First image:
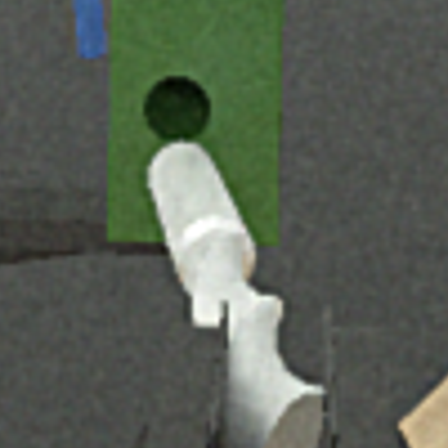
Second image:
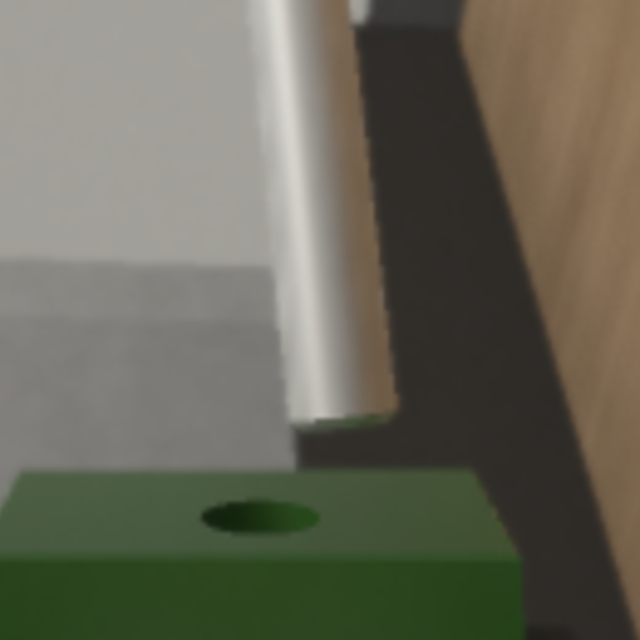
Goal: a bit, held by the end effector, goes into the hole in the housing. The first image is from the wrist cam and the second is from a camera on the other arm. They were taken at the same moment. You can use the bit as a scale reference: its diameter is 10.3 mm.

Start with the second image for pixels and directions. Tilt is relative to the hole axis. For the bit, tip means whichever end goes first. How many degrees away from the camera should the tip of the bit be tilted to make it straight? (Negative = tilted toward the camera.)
10°

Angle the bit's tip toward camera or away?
away

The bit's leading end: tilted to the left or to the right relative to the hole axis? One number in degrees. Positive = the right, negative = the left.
6

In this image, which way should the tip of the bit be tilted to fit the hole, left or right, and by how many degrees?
Left, 6 degrees
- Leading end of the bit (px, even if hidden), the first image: (181, 173)
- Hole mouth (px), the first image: (177, 109)
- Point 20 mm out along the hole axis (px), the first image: (167, 149)
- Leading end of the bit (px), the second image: (343, 425)
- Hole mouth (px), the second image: (260, 517)
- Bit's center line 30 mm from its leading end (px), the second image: (310, 108)
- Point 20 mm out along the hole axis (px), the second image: (260, 297)
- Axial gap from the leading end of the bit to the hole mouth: 7.9 mm
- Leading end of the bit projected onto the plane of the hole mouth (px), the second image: (344, 512)
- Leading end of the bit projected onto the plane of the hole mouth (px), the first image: (184, 157)
